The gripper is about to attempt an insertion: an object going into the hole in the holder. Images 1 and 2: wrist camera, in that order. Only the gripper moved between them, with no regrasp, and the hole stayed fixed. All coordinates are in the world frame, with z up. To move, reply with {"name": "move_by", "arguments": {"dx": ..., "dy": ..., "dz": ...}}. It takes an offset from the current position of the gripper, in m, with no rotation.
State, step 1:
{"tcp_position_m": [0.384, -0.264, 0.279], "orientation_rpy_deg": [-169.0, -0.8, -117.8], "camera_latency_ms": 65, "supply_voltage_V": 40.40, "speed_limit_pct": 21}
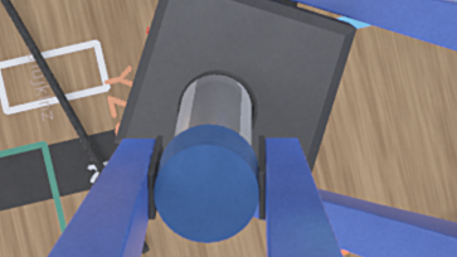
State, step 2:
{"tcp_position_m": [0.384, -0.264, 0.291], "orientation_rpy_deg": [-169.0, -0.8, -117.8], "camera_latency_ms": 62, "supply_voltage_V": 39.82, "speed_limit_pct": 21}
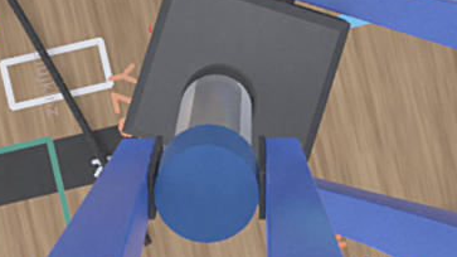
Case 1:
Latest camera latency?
62 ms
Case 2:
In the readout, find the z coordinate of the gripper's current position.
0.291 m
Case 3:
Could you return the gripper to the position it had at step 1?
{"name": "move_by", "arguments": {"dx": 0.000, "dy": 0.000, "dz": -0.012}}
